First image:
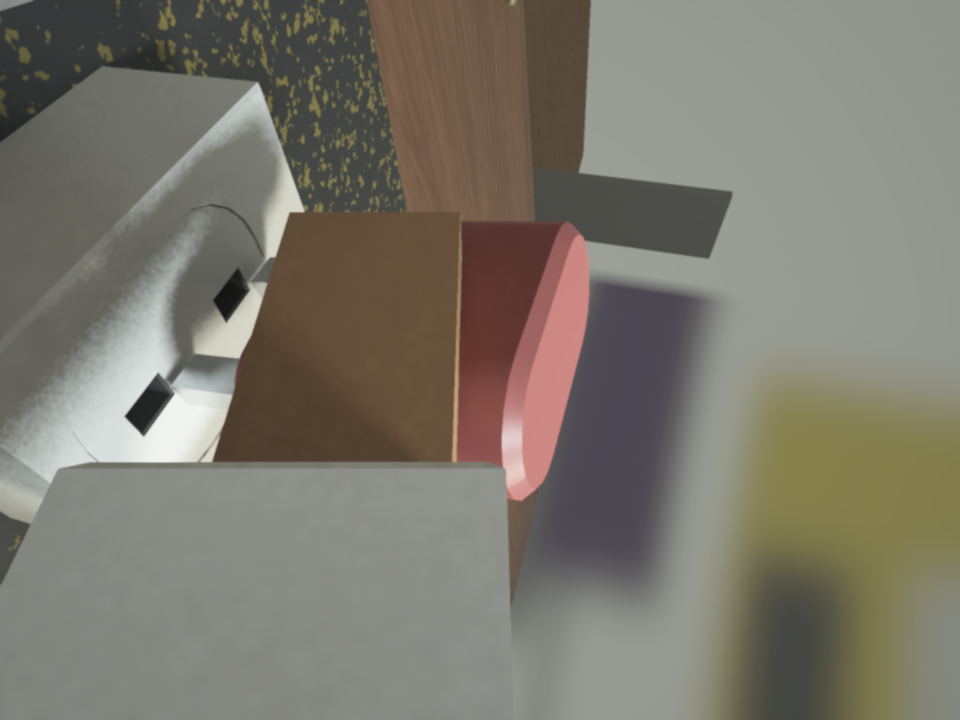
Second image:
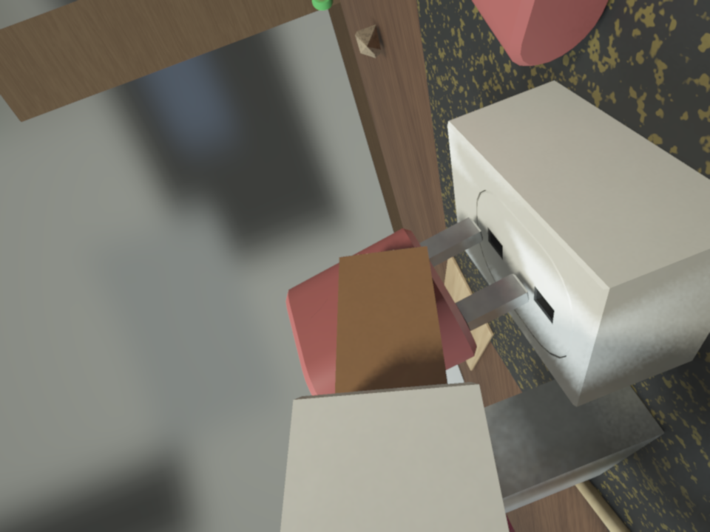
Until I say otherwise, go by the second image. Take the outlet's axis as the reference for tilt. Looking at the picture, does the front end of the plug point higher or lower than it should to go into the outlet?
higher

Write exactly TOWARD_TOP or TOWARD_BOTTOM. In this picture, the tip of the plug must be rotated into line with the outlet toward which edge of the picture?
TOWARD_BOTTOM

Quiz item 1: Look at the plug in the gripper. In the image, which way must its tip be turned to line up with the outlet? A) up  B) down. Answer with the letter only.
B

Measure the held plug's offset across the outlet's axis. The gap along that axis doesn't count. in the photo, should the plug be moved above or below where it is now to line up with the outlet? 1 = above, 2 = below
2

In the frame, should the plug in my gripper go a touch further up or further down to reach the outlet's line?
down

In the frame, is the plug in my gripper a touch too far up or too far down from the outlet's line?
up

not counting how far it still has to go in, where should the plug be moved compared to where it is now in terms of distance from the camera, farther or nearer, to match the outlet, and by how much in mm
nearer, 3 mm

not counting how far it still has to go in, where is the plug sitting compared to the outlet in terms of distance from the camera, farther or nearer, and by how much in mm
farther, 3 mm

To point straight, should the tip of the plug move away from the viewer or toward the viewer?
away

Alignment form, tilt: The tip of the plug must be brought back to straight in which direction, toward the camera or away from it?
The tip must be brought back 7.5° away from the camera.
